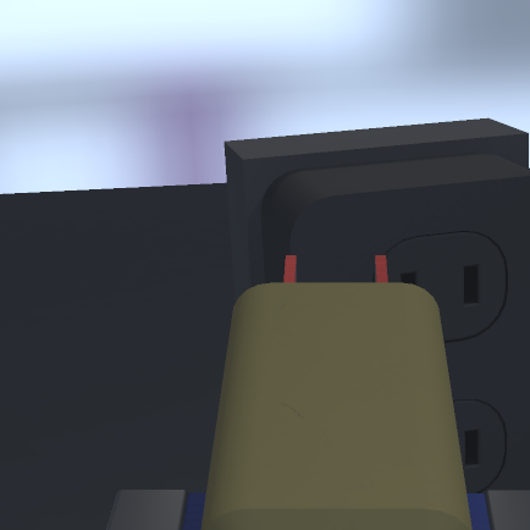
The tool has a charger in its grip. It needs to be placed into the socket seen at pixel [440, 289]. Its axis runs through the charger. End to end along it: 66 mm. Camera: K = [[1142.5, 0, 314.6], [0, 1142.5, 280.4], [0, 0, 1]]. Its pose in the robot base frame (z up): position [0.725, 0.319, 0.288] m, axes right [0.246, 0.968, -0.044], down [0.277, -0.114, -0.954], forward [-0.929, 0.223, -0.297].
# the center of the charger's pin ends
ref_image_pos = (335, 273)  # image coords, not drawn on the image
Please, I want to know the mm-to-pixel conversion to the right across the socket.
4.9
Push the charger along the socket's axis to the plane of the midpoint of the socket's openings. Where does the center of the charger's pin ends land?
(269, 204)
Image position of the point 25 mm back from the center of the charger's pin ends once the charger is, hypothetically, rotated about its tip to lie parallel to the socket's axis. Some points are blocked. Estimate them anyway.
(389, 328)
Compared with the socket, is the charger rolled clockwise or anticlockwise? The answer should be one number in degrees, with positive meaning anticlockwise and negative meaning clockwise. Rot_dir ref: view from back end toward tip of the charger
0
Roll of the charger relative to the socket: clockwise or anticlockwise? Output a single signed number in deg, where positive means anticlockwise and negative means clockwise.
0
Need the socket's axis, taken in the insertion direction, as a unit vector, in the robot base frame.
[-1.00, 0.00, 0.00]
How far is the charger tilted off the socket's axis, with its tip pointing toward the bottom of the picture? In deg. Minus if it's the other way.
-14
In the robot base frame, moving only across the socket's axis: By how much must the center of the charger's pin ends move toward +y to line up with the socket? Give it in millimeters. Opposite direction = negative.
32.5
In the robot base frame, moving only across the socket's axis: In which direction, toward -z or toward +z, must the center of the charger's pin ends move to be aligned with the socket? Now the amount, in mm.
-z, 20.0 mm
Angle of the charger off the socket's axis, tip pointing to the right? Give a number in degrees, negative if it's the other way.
15
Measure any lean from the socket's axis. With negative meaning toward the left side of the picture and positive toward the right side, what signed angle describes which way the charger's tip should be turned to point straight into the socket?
-15°
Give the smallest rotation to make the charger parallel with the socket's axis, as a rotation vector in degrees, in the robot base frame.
[0, -13, 15]
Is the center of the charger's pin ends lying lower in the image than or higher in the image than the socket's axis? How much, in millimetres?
Higher, 18.5 mm
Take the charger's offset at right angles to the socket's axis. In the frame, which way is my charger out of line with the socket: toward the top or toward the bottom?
top
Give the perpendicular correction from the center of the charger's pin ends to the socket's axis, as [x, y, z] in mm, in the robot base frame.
[0.0, 32.5, -20.0]
